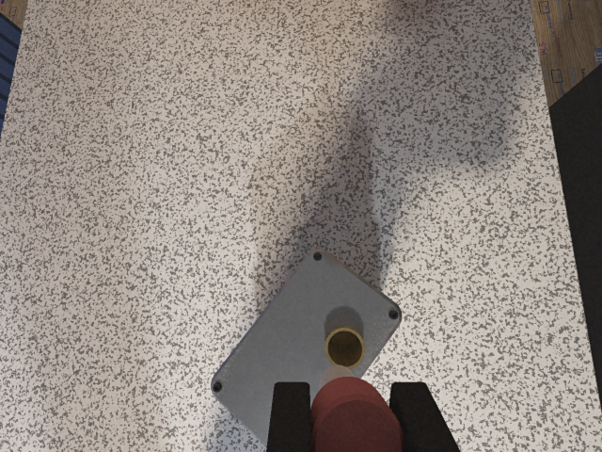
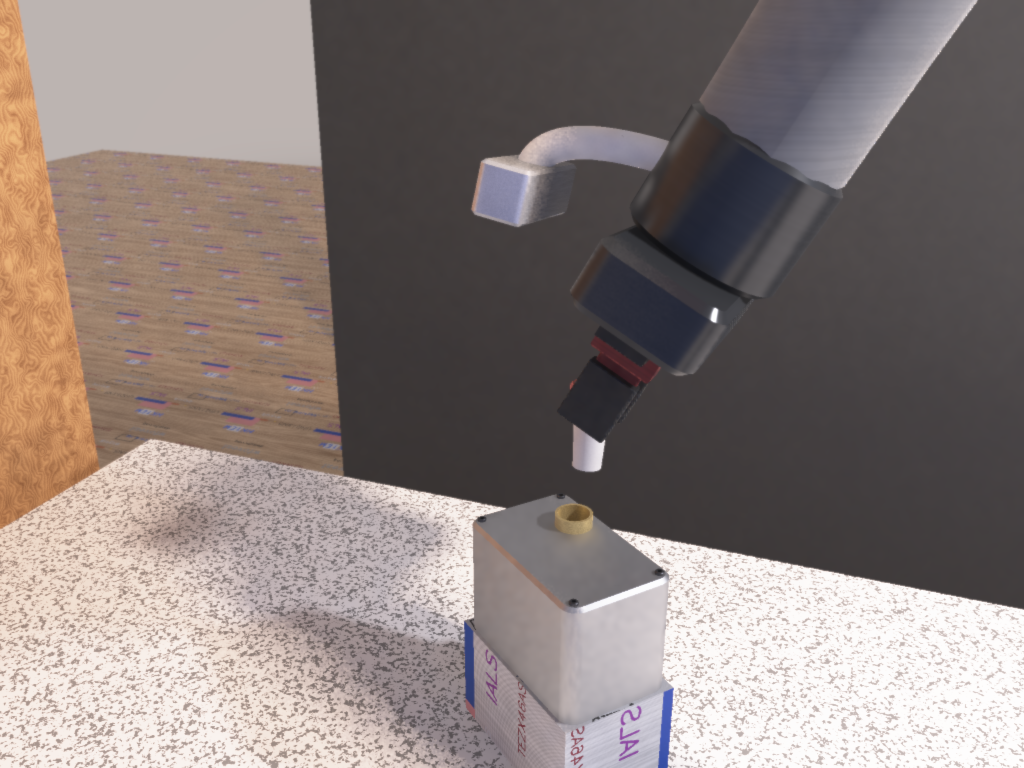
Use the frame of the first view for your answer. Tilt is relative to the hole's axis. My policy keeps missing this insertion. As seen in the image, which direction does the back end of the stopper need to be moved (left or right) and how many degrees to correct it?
Left, 6.7 degrees
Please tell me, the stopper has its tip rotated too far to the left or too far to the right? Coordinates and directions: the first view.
Too far to the left.
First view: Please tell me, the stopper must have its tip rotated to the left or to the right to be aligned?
To the right.
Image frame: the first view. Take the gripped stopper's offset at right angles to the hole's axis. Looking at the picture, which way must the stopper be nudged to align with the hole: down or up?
Up
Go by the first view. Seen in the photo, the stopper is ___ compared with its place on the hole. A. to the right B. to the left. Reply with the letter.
B
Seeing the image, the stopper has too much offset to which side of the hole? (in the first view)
The left
